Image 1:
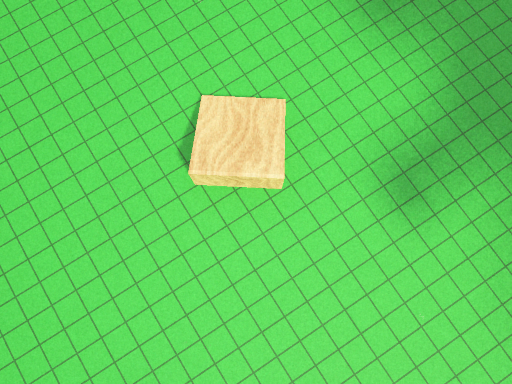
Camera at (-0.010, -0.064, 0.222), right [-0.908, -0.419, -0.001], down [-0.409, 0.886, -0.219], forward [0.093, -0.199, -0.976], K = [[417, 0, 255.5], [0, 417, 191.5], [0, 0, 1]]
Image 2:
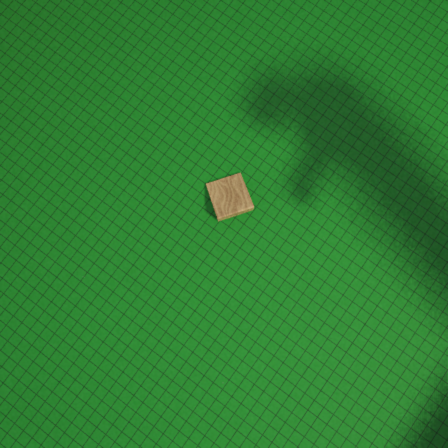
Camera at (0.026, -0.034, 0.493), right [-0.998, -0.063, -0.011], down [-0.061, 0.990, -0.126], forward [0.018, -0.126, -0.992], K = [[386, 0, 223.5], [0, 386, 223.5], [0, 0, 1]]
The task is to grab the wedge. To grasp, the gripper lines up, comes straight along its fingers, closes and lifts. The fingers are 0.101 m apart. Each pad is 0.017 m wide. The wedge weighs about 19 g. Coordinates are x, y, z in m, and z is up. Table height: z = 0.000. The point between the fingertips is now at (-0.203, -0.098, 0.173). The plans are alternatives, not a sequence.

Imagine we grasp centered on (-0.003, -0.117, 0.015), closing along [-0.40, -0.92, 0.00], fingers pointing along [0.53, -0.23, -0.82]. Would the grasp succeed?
No

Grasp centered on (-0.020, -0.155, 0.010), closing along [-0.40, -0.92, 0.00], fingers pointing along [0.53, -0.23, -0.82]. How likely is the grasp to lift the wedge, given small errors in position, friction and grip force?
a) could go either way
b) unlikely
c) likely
b
